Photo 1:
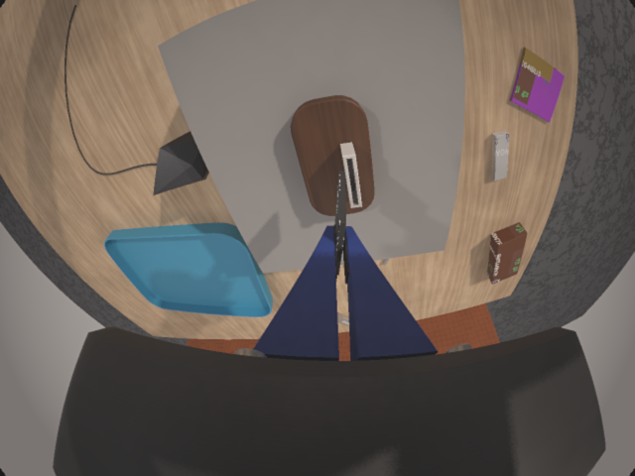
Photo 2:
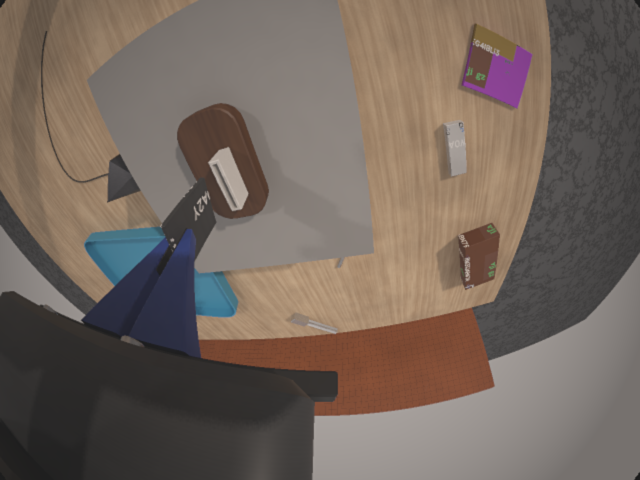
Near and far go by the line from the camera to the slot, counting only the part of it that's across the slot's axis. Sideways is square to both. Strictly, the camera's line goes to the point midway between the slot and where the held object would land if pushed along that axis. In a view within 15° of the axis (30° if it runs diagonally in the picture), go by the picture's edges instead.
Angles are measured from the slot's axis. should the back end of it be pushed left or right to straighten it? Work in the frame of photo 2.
right
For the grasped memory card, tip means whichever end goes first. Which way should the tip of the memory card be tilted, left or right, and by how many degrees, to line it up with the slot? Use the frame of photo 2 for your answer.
Left, 3 degrees
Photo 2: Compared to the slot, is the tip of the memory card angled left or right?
Right.
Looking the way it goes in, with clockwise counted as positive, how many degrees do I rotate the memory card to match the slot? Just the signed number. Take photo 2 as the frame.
-13
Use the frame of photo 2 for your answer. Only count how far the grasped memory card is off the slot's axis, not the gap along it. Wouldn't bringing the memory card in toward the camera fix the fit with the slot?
Yes
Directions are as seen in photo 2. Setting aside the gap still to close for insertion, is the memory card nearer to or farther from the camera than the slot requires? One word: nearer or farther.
farther
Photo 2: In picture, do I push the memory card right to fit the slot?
Yes
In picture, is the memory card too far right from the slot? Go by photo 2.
No
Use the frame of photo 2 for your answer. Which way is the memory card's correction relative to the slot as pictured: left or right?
Right
